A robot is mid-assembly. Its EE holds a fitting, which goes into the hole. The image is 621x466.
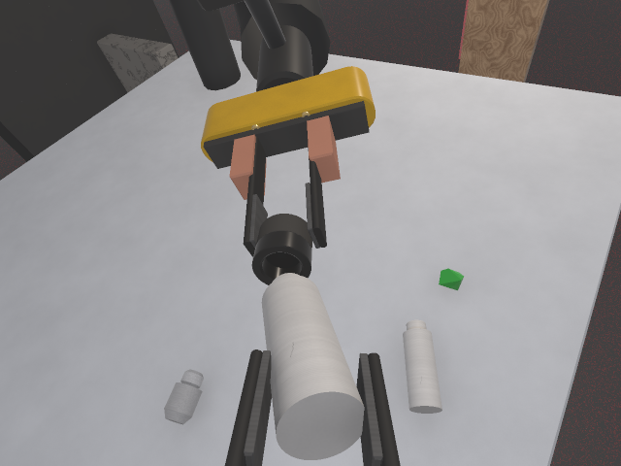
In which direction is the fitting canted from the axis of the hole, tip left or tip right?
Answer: Left
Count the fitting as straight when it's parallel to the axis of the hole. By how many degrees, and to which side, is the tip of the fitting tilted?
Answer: 10° to the left
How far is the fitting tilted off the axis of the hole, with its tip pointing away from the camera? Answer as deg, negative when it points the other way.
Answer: +17
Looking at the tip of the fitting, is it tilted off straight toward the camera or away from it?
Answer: Away
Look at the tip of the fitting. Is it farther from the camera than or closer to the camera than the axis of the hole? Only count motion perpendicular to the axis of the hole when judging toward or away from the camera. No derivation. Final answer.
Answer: Farther
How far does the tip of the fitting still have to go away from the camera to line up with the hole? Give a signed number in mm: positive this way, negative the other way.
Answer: -2
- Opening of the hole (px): [281, 268]
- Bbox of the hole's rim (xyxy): [261, 253, 301, 282]
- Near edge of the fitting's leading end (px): [289, 272]
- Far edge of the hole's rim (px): [280, 282]
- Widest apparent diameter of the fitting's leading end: 37 px
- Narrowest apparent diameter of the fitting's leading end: 31 px
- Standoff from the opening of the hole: 11 mm
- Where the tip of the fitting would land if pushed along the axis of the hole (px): [290, 272]
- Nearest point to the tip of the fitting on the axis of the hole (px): [279, 285]
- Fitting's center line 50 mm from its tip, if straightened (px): [277, 396]
